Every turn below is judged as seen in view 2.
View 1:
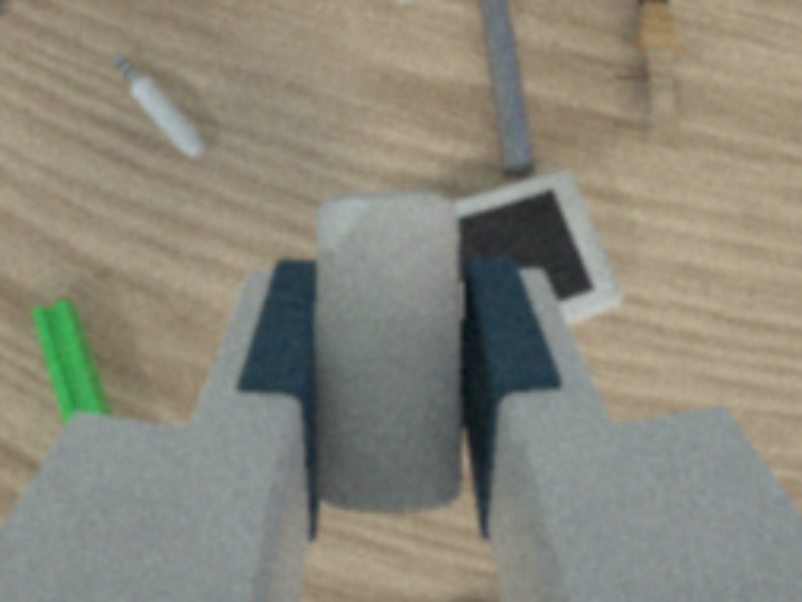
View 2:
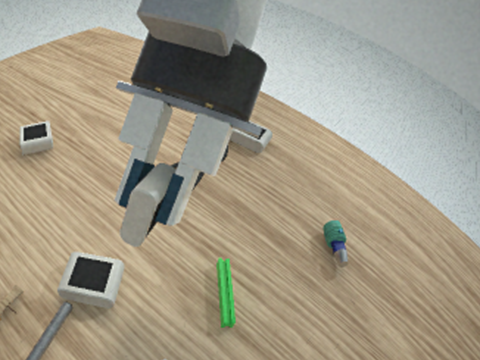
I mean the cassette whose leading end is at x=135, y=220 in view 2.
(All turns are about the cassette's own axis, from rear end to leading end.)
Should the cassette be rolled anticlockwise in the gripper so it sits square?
yes

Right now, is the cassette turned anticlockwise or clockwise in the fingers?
clockwise
